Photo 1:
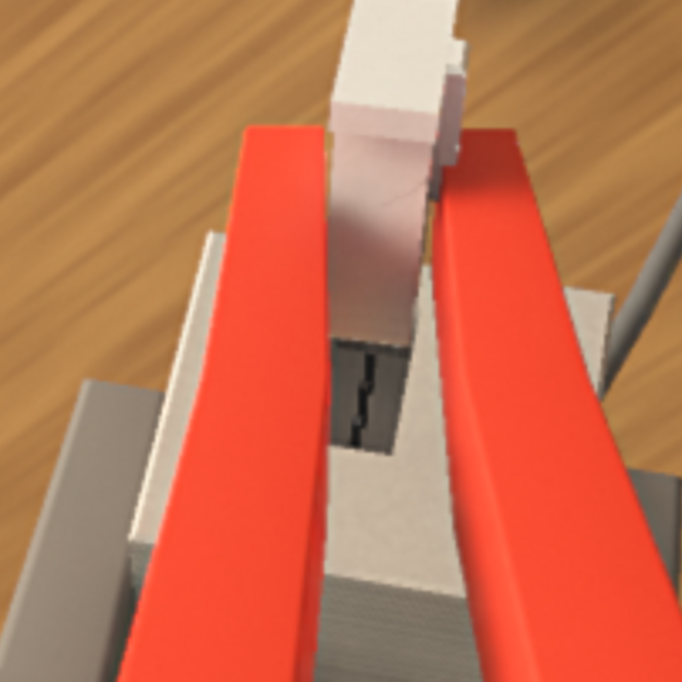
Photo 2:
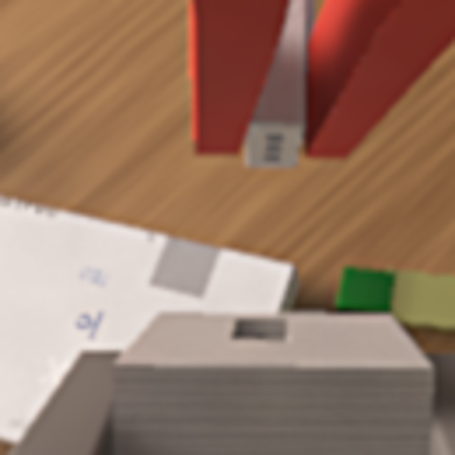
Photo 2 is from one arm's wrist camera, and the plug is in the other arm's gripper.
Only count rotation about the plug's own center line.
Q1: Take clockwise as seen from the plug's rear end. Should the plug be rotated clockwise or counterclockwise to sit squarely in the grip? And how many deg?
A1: counterclockwise, 8°

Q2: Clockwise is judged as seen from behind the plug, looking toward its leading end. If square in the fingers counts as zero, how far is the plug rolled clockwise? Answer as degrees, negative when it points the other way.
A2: 8

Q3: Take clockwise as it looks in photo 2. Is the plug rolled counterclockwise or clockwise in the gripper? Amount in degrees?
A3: counterclockwise, 8°

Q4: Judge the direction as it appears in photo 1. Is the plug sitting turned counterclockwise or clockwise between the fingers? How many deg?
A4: clockwise, 8°

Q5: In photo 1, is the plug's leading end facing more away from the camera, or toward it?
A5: away
